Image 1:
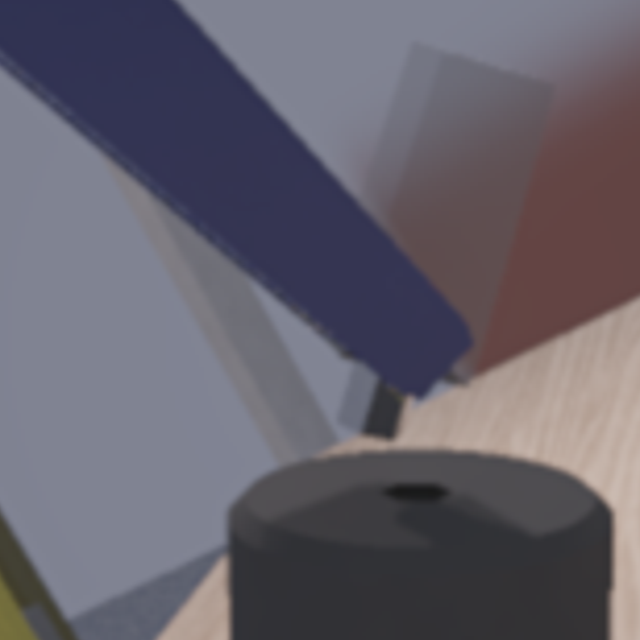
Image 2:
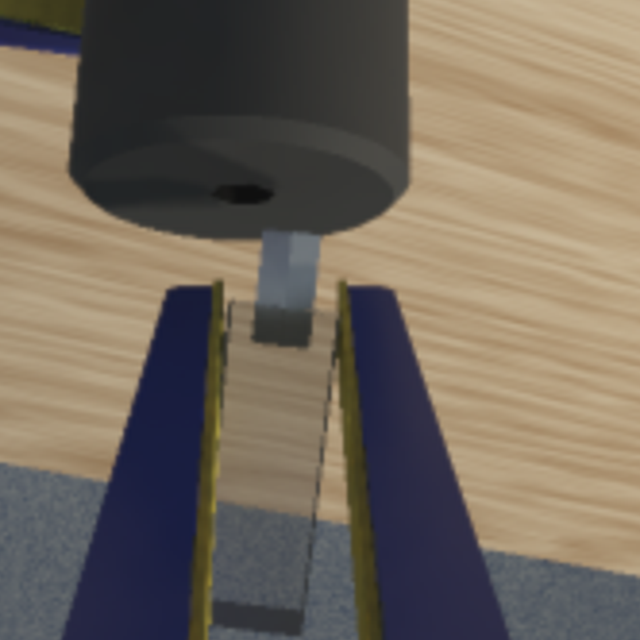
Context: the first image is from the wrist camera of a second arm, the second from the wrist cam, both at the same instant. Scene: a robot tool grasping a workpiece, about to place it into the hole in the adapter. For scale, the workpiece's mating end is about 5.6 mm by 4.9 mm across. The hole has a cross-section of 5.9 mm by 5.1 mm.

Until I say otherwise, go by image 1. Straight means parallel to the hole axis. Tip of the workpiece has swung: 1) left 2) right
1
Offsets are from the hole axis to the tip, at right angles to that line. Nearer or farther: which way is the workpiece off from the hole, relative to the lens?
Farther
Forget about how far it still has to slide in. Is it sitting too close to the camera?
No
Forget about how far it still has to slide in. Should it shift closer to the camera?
Yes
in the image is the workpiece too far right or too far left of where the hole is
too far left
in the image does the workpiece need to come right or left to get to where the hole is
right
